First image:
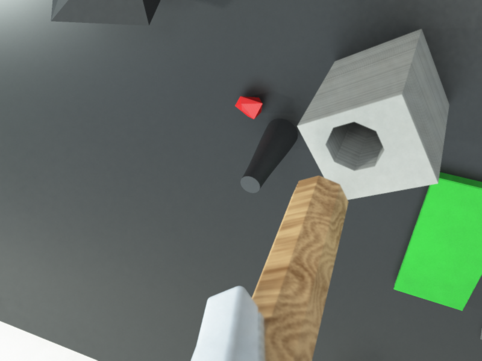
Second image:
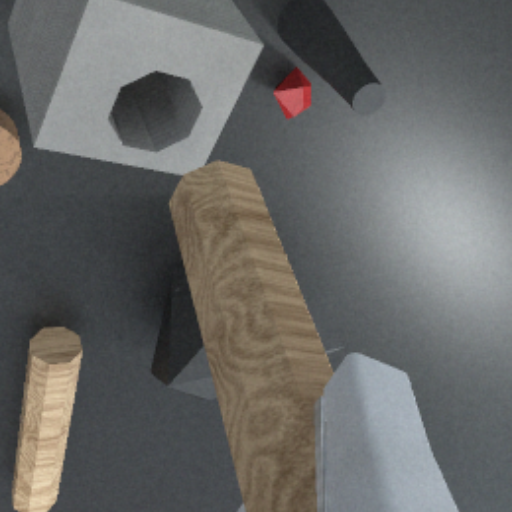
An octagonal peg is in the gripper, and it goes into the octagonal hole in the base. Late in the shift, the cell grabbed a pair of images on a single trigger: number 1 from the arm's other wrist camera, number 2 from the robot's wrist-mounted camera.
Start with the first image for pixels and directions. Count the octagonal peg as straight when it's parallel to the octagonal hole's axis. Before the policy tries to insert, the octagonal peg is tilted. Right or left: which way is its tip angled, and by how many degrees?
Left, 4 degrees

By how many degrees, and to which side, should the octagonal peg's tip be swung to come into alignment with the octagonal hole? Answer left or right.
4 degrees, right

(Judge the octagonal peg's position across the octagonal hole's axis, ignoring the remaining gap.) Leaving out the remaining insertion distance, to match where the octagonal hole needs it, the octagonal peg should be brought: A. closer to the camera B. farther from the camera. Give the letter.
A

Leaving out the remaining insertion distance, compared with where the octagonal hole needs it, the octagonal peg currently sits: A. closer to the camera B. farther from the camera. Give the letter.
B

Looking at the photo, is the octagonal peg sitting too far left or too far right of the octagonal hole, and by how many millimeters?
Too far left, 4.7 mm

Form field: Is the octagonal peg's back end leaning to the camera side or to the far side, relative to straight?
The back end leans 4° to the camera side.

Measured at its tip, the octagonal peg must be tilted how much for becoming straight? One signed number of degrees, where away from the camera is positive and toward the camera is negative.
-4°

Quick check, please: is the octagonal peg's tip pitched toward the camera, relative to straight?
No
